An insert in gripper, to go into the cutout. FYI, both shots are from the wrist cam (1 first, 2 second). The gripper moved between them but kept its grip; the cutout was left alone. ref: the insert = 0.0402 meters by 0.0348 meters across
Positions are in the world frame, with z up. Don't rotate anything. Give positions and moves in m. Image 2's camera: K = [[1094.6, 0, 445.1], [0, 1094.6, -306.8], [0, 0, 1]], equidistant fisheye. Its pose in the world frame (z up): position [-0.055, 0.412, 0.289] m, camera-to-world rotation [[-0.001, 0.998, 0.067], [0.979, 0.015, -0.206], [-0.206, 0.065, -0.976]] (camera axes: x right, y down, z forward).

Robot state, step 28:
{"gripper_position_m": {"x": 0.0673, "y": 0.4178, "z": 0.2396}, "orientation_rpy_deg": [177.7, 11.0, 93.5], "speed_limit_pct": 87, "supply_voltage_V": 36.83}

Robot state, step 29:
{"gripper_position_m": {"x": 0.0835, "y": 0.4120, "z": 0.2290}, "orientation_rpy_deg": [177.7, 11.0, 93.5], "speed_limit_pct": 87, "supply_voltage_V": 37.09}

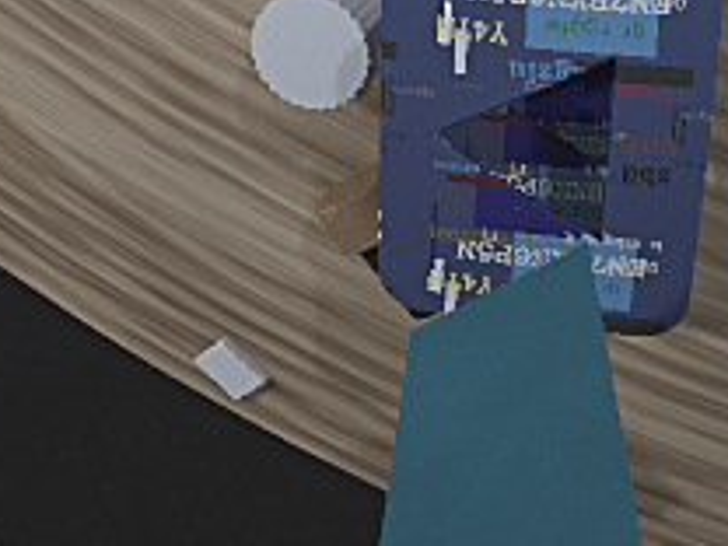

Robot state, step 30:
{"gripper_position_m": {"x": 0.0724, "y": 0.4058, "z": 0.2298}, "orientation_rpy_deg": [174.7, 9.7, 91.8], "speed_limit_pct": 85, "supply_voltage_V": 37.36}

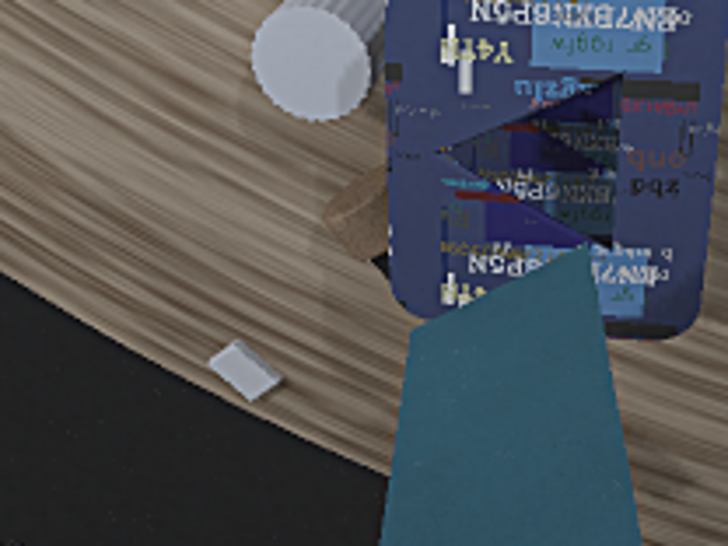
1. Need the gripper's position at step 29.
{"x": 0.0835, "y": 0.4120, "z": 0.2290}

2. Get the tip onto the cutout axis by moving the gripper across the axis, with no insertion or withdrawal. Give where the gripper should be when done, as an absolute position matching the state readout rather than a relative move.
{"x": 0.0537, "y": 0.4065, "z": 0.2298}

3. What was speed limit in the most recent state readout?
85%
